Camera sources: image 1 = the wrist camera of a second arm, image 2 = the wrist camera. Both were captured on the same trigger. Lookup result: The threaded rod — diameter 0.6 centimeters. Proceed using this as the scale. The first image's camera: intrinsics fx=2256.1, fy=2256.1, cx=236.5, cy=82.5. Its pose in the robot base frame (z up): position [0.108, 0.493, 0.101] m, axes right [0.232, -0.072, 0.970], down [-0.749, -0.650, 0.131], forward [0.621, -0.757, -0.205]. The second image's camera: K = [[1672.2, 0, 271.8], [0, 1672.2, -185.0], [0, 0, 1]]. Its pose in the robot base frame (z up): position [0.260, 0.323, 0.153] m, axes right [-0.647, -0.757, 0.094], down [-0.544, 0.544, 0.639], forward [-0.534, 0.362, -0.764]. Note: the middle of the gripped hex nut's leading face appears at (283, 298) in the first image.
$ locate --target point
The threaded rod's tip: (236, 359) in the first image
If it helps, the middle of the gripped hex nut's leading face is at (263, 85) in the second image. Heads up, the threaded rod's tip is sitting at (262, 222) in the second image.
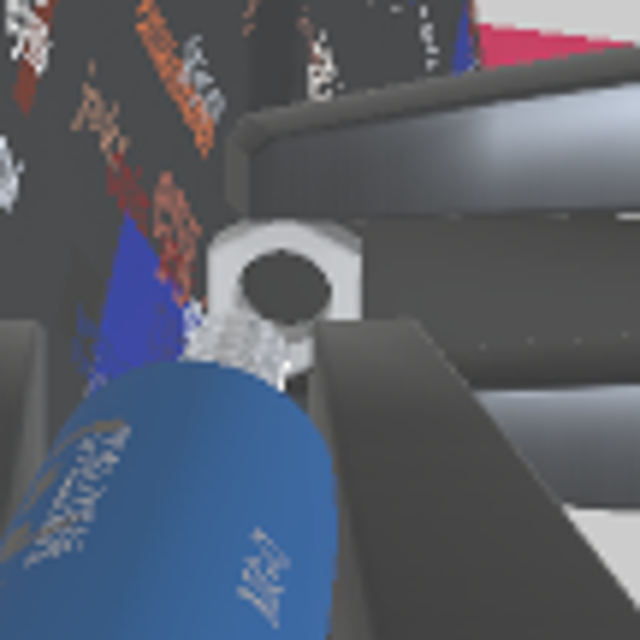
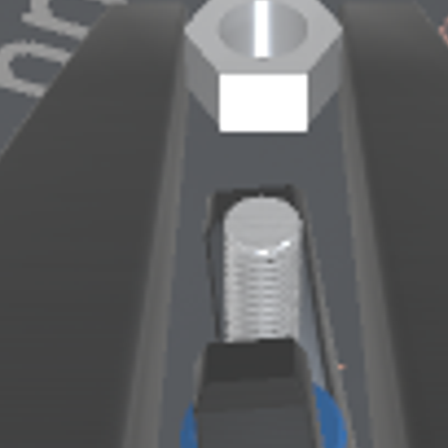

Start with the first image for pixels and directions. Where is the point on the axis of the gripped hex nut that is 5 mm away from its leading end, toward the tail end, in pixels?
(288, 279)
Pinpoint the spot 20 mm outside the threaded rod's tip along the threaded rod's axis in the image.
(262, 276)
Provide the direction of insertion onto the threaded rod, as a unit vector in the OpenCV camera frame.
[-0.08, 0.15, -0.98]
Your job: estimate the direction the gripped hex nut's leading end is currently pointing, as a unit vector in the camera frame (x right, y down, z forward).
[-0.08, 0.15, -0.98]
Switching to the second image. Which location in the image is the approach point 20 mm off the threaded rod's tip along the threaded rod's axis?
(261, 14)
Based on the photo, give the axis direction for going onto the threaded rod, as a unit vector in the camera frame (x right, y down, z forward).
[0.00, 0.85, 0.53]
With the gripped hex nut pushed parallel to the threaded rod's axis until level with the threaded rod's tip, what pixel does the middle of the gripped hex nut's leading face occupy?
(264, 239)
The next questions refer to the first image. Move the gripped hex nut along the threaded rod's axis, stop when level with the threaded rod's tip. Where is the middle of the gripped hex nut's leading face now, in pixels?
(266, 363)
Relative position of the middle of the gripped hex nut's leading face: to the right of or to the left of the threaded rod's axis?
Right
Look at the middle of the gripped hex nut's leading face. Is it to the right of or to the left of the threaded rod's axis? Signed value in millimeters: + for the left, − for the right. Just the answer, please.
-1.7
